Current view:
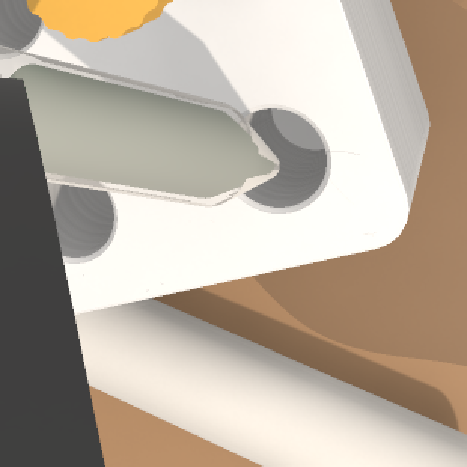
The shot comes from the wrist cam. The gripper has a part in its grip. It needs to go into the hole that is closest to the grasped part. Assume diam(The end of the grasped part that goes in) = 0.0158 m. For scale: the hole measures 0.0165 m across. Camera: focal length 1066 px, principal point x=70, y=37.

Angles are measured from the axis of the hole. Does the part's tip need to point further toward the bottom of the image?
No
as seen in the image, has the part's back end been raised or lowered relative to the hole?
it's been raised.
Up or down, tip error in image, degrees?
Down 17.5°
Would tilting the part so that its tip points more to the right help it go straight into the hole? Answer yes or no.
no
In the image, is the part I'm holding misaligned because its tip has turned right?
Yes
